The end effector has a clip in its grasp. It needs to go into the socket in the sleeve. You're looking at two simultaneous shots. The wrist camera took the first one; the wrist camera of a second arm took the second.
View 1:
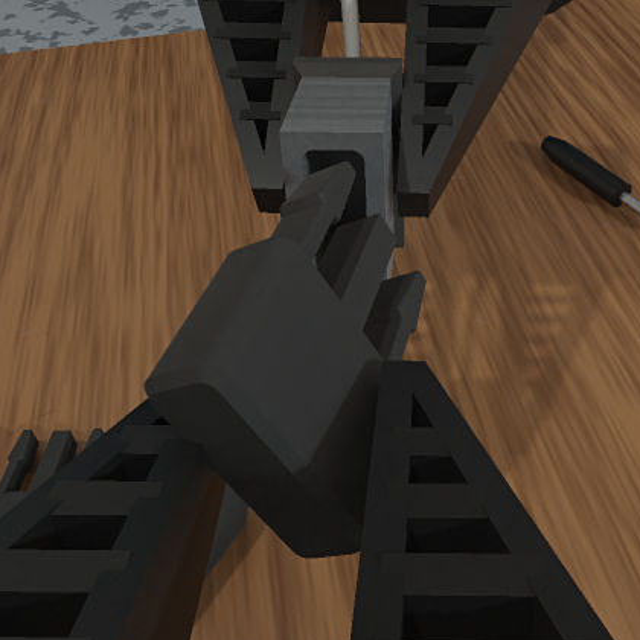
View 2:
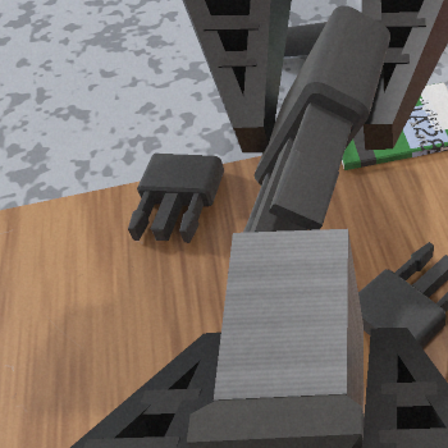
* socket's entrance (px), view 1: (337, 230)
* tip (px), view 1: (368, 231)
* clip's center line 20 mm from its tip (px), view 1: (316, 347)
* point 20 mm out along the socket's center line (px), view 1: (316, 330)
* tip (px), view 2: (271, 251)
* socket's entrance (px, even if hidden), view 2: (307, 286)
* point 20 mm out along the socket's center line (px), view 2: (313, 160)
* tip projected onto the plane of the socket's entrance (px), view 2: (269, 279)
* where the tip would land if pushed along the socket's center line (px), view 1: (370, 214)

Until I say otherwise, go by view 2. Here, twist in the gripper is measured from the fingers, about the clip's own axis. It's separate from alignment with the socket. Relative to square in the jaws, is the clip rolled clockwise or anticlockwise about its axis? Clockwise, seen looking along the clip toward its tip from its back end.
anticlockwise

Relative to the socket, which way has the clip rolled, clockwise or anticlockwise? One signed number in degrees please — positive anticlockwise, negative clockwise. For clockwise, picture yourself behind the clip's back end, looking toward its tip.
29

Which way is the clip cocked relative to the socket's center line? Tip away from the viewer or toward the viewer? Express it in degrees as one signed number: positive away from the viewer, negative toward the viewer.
-4

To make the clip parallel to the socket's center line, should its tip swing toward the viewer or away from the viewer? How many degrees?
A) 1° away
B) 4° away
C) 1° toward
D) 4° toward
B

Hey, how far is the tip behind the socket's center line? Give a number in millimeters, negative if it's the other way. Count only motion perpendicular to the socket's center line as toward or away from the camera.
-1.7

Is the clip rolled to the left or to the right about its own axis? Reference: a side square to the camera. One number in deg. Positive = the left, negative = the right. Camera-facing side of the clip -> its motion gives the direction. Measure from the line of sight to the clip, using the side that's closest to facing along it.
-9

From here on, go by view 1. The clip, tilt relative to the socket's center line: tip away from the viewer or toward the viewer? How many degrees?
8° toward

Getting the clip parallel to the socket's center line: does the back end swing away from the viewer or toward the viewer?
toward
